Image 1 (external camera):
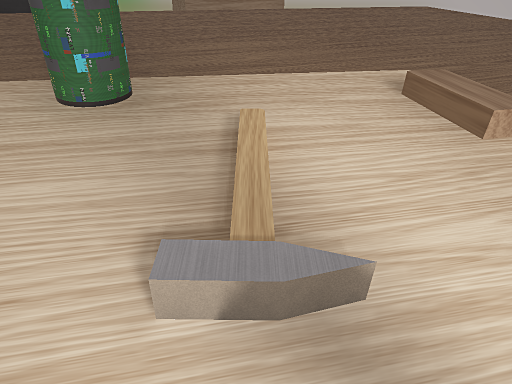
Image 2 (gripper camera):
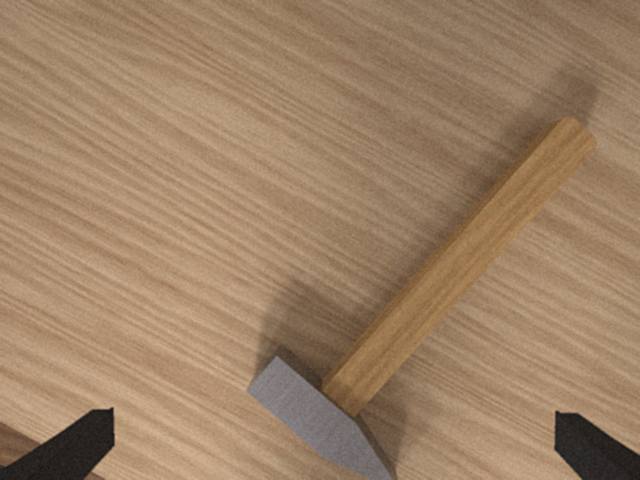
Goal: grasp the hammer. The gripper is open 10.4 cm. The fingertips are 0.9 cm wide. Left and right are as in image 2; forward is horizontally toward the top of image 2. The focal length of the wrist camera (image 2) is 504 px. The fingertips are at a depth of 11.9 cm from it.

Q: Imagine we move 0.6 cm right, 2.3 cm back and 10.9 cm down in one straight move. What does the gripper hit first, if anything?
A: Nothing

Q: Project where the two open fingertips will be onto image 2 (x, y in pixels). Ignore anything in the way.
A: (232, 373) and (461, 375)
